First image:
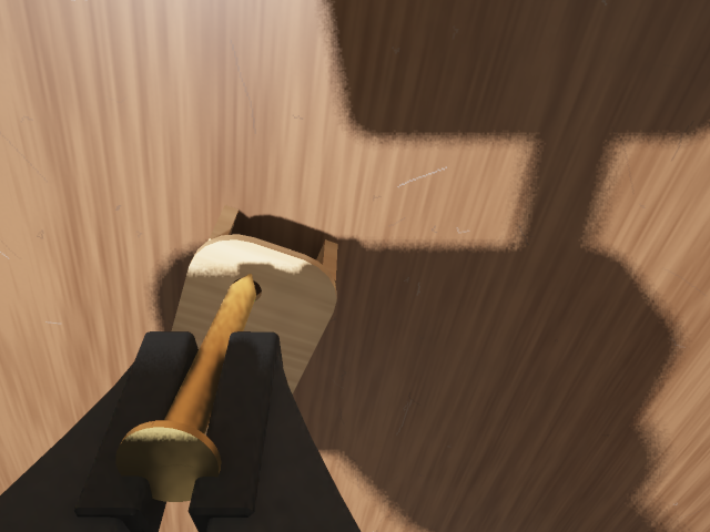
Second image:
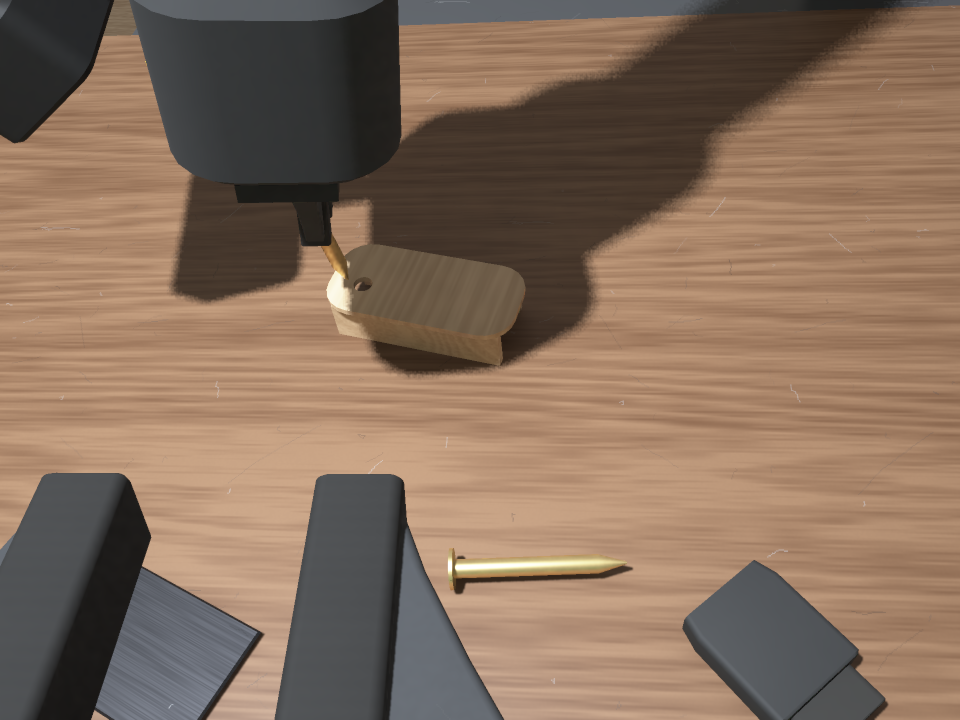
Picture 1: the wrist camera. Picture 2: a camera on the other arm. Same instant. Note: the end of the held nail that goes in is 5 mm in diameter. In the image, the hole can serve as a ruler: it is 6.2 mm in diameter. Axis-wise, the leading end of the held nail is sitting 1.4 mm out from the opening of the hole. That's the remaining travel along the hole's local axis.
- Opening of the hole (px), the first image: (246, 290)
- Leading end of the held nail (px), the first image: (250, 275)
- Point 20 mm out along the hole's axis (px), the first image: (224, 363)
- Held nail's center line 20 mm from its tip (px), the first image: (225, 332)
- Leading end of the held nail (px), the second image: (347, 279)
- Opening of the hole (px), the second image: (362, 284)
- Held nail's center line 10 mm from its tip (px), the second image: (336, 258)
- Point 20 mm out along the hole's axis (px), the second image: (350, 239)
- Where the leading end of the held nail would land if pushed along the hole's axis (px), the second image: (348, 282)
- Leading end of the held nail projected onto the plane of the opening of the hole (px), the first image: (251, 271)
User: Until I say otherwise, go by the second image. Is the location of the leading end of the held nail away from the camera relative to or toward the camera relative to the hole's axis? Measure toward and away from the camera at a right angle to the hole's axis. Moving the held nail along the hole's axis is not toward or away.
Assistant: Away
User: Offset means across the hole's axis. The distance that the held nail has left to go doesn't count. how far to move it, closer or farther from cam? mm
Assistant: closer, 2.5 mm
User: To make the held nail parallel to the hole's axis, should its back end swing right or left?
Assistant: Right
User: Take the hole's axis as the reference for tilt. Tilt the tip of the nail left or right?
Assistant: Left
